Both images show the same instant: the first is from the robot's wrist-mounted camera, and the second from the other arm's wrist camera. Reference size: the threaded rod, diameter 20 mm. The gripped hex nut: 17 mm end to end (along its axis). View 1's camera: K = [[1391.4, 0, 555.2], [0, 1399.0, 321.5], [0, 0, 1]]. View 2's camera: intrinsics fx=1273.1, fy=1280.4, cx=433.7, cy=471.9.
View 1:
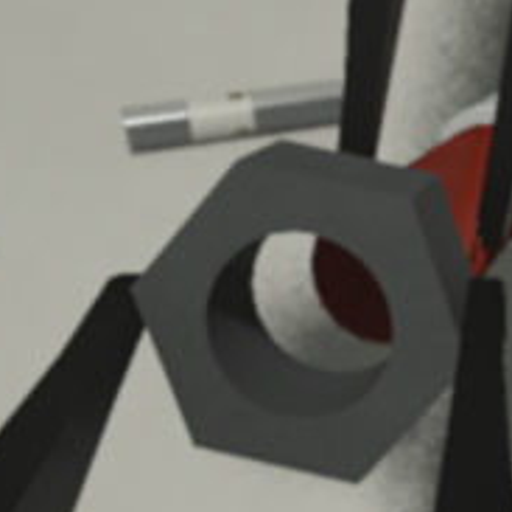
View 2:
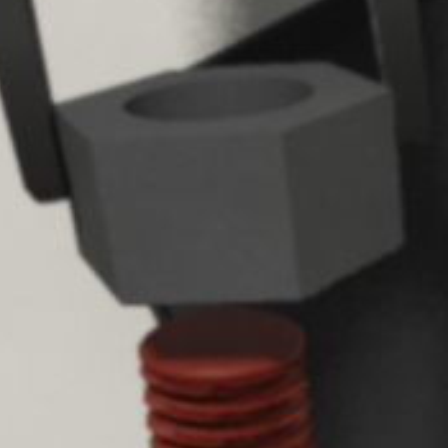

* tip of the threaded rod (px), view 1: [384, 271]
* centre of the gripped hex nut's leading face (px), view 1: [337, 289]
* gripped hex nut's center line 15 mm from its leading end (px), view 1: [303, 321]
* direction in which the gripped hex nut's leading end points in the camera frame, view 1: [0.09, -0.25, 0.96]
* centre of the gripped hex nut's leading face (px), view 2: [239, 251]
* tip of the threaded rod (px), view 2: [221, 337]
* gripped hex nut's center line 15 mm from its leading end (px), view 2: [221, 116]
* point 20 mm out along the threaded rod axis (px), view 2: [203, 165]
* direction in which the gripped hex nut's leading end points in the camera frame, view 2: [0.05, 0.87, 0.48]
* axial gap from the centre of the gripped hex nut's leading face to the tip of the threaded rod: 10.1 mm
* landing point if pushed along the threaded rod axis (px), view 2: [247, 335]
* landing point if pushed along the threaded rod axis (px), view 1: [360, 271]

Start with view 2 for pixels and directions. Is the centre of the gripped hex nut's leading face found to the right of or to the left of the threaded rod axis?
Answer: right

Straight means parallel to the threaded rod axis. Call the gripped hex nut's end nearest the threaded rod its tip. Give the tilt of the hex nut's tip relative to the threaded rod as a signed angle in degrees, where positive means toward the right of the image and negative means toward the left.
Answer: +2°
